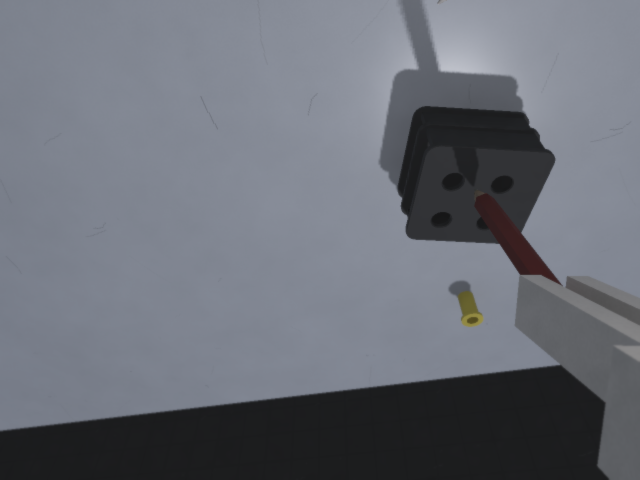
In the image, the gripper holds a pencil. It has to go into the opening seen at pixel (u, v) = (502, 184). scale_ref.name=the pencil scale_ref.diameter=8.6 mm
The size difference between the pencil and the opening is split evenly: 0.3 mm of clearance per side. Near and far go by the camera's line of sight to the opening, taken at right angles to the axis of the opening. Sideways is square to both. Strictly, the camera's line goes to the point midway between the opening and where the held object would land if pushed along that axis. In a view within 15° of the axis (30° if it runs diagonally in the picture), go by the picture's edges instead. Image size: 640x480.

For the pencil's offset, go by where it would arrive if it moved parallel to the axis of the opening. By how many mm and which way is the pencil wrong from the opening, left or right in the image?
11 mm left
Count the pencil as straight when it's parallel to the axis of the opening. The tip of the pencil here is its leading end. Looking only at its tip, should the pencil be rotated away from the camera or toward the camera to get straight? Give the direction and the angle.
Toward the camera, 11°
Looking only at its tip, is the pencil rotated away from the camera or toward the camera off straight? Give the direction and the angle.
Away from the camera, 11°
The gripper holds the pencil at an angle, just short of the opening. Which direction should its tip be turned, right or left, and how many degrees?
Right, 7 degrees
